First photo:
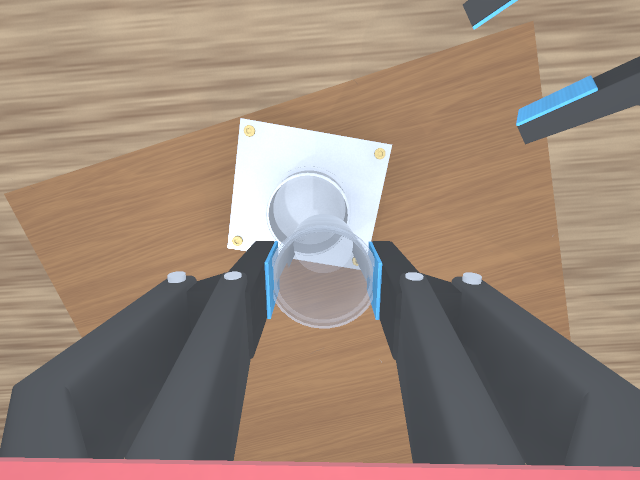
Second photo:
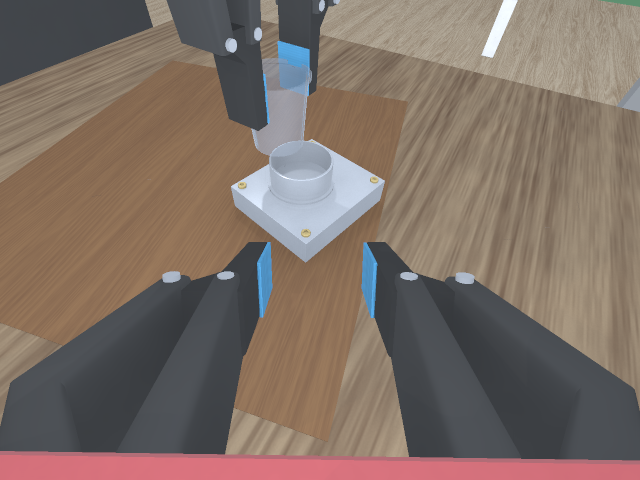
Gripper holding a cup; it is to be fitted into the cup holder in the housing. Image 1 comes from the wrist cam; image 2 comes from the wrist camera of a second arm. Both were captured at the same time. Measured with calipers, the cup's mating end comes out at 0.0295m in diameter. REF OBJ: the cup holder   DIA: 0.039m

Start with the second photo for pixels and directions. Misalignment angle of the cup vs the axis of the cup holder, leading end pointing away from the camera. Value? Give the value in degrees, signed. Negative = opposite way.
-1
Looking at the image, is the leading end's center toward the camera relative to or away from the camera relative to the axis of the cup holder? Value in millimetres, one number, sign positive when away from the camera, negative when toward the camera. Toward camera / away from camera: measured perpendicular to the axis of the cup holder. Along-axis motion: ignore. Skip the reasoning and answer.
1.0
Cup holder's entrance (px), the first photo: (308, 215)
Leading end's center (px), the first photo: (323, 244)
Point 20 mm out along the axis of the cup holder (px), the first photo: (306, 224)
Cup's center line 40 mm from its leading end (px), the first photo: (323, 278)
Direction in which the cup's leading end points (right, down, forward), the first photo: [0.02, -0.28, 0.96]
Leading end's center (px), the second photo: (279, 142)
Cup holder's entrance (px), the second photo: (301, 159)
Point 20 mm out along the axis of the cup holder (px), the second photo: (301, 131)
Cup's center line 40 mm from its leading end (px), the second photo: (274, 75)
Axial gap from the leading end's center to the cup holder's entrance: 11.9 mm
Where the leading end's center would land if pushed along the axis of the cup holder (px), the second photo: (280, 158)
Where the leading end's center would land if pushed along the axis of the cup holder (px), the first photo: (323, 238)
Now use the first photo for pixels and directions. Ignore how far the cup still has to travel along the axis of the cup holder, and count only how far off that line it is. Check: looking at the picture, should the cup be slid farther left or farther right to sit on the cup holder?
Farther left
